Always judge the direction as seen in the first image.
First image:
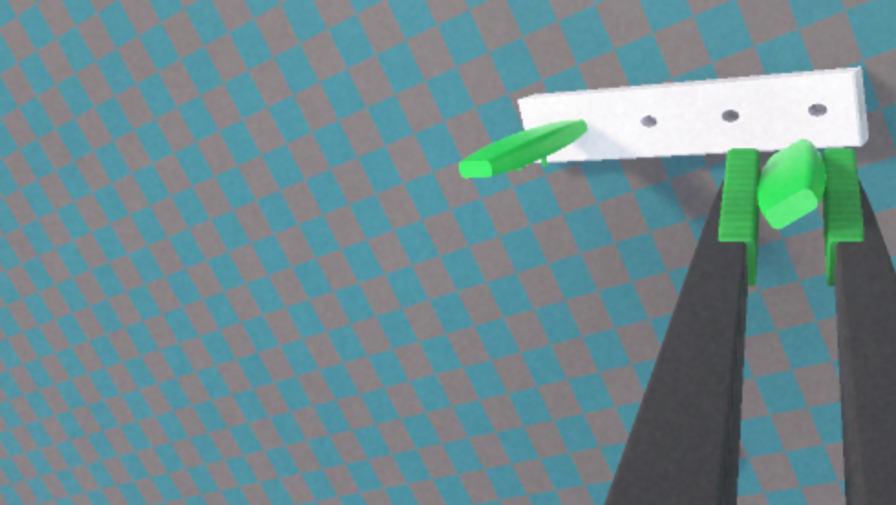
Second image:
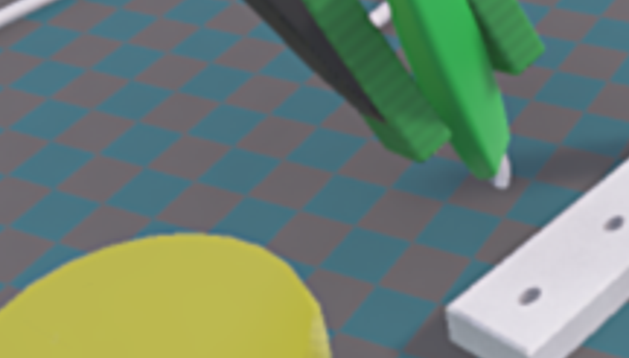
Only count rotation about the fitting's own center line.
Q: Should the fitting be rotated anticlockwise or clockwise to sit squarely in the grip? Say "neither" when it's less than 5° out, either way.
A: clockwise
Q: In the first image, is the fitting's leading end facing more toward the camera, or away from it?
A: away
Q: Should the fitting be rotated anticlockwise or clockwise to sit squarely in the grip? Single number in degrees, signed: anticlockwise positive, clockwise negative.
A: -32
